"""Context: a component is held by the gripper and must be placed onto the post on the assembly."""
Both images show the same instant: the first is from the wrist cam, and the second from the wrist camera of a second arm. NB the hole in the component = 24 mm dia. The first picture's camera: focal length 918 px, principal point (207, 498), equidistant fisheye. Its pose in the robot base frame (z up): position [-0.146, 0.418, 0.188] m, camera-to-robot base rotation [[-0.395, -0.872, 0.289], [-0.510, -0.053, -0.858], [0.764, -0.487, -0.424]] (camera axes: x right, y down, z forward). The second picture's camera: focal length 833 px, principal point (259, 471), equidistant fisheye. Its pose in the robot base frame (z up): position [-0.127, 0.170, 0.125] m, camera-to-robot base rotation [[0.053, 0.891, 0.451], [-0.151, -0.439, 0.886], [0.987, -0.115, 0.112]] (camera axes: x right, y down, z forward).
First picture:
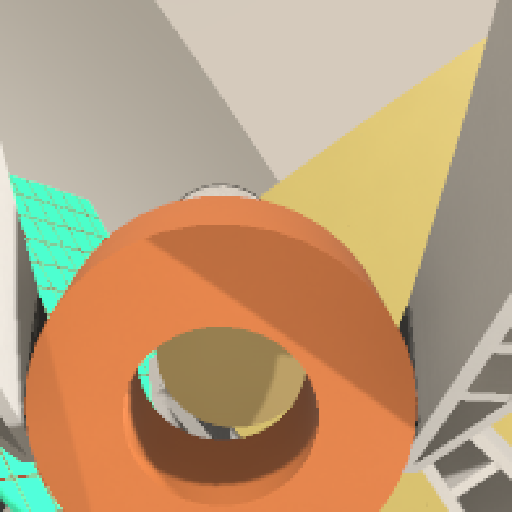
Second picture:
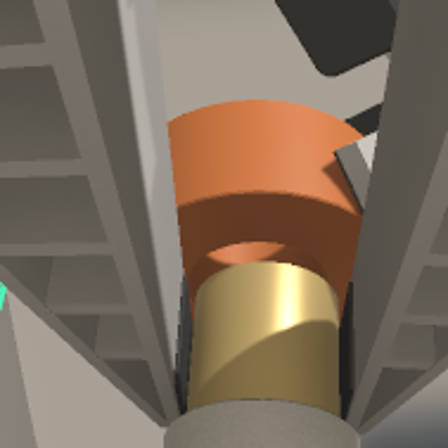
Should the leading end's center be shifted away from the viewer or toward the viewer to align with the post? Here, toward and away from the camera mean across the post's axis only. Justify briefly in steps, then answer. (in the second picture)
The second picture: leading end at (256, 284), post at (266, 304)
The first picture: leading end at (222, 363), post at (236, 353)
Let g be the gap along the axis, d the offset away from the second picture's camera, and s the offset to the right in the second picture
s ≈ -1.8 mm
In the second picture it looks 3.3 mm out along the axis: 0.82 g - 0.57 d = 3.3
In the first picture it looks 1.1 mm out along the axis: 0.29 g - 0.84 d - 0.46 s = 1.1
Solving: g = 5.0 mm, d = 1.4 mm
Answer: toward
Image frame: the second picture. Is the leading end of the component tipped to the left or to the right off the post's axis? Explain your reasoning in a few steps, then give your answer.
Leading end at (256, 284)
10 mm back along its center line: (255, 238)
If it were straight, that would be at (258, 239)
The difference has a component of 3.3 px to the left
At about 5.7 px/mm, that's 3.3 / 5.7 = 0.6 mm
Its rear end leans asin(0.6 / 10) = 3° that way, so its leading end points to the right
Answer: right
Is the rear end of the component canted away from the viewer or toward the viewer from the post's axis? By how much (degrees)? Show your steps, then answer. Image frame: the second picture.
Leading end at (256, 284)
10 mm back along its center line: (255, 238)
If it were straight, that would be at (258, 239)
The difference has a component of 0.7 px toward the viewer
At about 3.54 px/mm, that's 0.7 / 3.54 = 0.2 mm
Its rear end leans asin(0.2 / 10) = 1° that way, so its leading end points away from the viewer
Answer: toward, 1 degree
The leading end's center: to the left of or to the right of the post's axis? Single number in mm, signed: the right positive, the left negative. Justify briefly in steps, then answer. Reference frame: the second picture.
Leading end at (256, 284), post at (266, 304)
Gap along the axis ≈ 5.0 mm
Pushed straight on, it lands at (255, 309)
Its miss has a component of 11.0 px to the left
Scale that way ≈ 6.05 px/mm
Offset = 11.0 / 6.05 = 1.8 mm
Answer: -1.8
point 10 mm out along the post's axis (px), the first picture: (239, 374)
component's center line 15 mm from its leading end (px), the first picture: (221, 404)
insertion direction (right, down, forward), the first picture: [-0.01, -0.43, 0.90]
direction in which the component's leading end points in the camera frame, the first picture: [0.02, -0.48, 0.88]
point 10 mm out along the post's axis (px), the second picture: (268, 257)
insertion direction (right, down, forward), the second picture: [-0.03, 0.92, -0.39]
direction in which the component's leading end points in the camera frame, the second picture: [0.03, 0.93, -0.37]
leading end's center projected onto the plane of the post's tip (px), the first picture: (221, 353)
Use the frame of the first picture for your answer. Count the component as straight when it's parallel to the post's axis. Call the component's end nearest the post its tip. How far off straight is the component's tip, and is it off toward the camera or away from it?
3°, toward the camera
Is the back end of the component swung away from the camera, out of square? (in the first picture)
Yes
